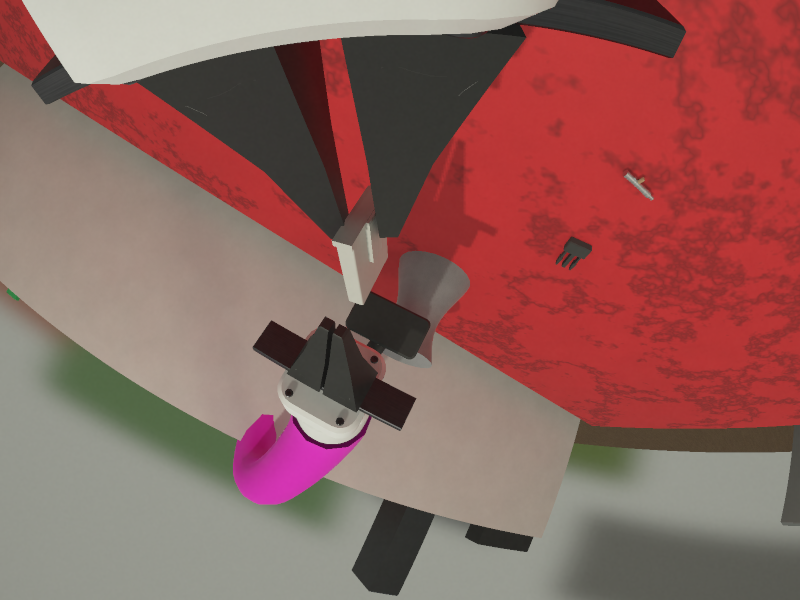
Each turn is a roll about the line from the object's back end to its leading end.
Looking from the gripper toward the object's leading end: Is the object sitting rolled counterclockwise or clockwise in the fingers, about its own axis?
Clockwise

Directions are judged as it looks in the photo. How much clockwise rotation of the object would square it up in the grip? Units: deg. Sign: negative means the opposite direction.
-21

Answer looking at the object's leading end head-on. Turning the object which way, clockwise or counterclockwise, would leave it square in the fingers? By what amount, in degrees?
Clockwise, 21°

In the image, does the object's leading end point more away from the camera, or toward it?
Away
